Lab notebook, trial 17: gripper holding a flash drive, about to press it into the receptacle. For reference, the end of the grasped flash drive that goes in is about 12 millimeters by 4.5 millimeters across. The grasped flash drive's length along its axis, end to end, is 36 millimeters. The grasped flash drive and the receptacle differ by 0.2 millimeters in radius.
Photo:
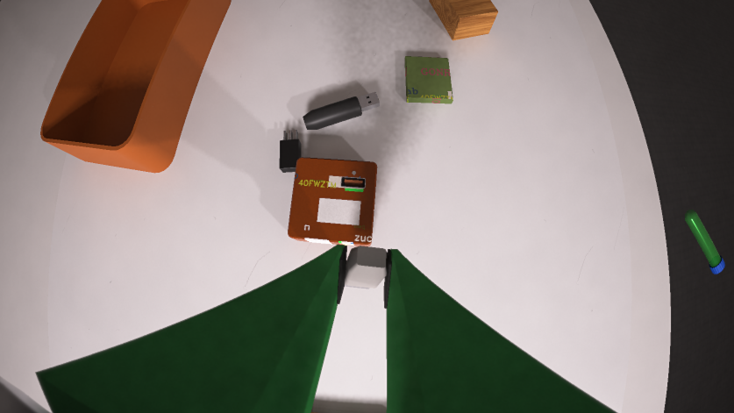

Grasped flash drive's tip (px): (356, 283)
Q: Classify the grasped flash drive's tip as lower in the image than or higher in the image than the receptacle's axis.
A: Lower
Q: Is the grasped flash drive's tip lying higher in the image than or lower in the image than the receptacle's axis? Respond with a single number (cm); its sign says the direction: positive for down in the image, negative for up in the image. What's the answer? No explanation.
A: 5.17
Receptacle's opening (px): (353, 182)
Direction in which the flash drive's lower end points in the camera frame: [-0.15, 0.55, 0.82]
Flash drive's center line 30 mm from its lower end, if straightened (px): (353, 286)
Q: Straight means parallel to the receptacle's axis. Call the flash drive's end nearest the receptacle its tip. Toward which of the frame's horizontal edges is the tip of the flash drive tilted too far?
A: Toward the bottom edge
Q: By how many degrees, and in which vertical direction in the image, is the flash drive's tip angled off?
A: 18° down
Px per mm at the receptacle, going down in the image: 1.8
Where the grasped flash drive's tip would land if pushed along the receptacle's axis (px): (357, 281)
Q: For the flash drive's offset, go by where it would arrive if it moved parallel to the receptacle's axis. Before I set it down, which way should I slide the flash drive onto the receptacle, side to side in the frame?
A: Left
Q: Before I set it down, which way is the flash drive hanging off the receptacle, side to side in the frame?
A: Right
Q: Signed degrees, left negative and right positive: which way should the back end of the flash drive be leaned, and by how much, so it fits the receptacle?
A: -11°
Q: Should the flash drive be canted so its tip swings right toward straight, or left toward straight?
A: Right
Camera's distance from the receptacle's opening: 17.8 cm
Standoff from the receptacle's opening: 1.61 cm
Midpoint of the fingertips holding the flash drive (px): (365, 267)
